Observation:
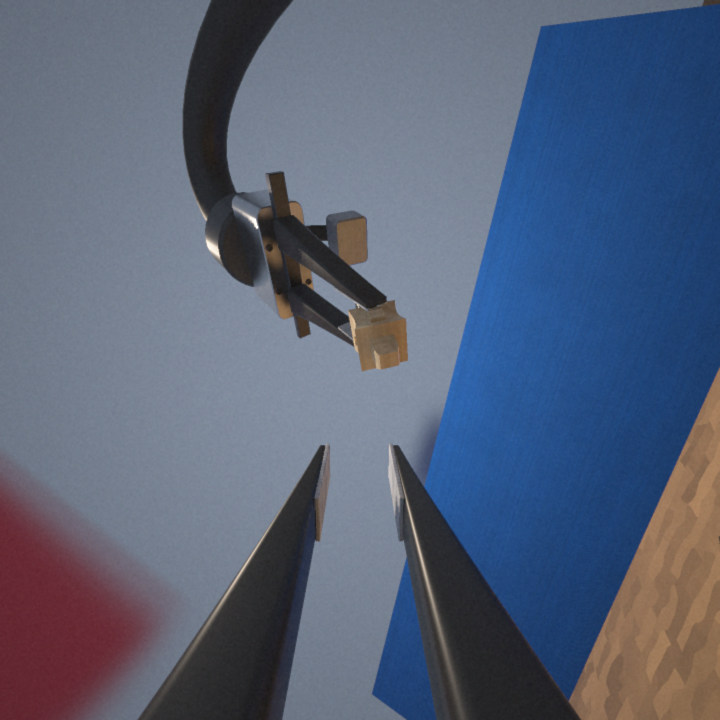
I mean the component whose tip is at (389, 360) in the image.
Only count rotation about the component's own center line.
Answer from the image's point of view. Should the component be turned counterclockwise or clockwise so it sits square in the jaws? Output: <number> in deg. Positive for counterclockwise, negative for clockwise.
-5

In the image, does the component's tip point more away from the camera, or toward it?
Toward
